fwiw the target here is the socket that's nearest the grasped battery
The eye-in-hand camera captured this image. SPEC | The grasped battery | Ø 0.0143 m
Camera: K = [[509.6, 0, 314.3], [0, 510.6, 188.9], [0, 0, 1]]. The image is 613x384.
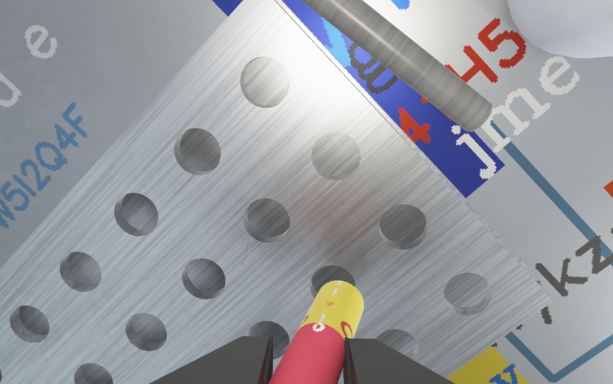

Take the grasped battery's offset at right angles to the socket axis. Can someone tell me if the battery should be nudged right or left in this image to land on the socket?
It should be nudged left.
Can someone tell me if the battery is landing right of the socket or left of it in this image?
It's landing right of it.
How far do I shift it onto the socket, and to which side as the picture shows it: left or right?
3.1 mm to the left
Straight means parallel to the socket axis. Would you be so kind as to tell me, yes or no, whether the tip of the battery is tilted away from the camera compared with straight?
No
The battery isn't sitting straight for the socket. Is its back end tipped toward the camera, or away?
Away
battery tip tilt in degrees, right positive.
9
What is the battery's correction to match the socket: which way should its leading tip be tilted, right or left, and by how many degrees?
Left, 9 degrees
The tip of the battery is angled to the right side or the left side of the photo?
It is angled to the right side.
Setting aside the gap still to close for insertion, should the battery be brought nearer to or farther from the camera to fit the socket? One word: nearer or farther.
farther
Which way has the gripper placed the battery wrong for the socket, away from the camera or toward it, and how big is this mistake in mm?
Toward the camera, 1.9 mm.
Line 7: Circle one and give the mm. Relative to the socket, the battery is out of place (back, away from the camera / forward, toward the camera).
Forward, toward the camera, 1.9 mm
